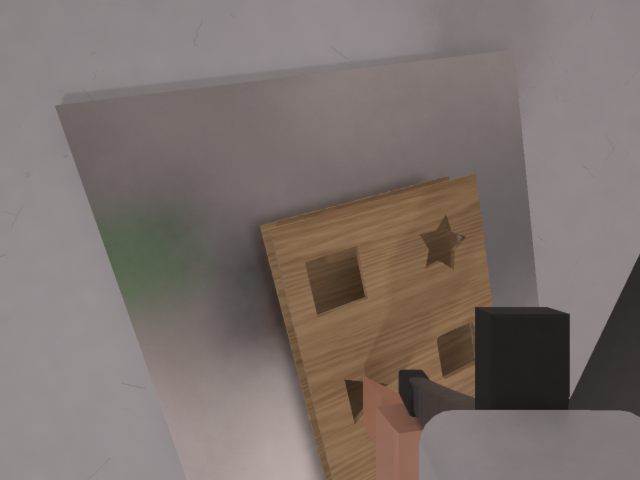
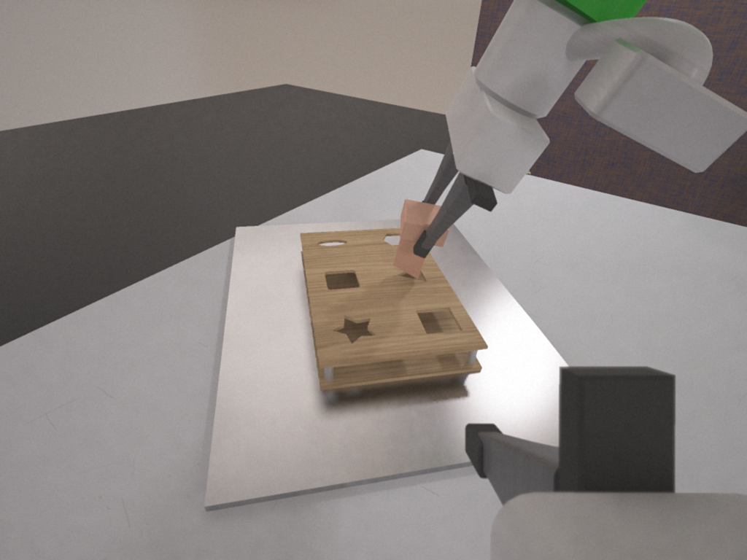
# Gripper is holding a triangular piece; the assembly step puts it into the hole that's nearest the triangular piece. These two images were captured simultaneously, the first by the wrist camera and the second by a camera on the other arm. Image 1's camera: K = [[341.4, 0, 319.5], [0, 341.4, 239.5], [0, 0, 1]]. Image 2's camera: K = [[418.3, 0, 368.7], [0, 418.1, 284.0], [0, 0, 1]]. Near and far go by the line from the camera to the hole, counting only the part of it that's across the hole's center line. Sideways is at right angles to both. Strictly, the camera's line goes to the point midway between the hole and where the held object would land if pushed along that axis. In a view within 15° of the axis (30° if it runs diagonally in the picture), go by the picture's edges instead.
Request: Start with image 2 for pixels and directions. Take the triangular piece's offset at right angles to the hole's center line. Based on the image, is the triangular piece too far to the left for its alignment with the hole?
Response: Yes
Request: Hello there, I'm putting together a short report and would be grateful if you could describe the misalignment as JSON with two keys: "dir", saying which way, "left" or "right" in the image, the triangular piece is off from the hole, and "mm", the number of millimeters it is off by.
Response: {"dir": "left", "mm": 4}
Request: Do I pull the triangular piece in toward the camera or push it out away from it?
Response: Push it out away from the camera, 1 mm.
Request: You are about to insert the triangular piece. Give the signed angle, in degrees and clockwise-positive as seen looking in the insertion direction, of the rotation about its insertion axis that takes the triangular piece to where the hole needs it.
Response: -15°
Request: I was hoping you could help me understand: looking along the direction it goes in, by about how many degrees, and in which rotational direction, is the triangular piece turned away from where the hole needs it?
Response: 15° clockwise
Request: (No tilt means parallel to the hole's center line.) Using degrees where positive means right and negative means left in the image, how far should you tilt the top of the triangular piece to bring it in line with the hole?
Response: -8°
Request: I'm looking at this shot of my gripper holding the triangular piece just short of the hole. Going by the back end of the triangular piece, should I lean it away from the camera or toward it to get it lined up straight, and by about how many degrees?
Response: Away from the camera, 5°
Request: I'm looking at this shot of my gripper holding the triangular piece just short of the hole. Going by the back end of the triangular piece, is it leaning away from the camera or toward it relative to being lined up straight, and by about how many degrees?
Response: Toward the camera, 5°
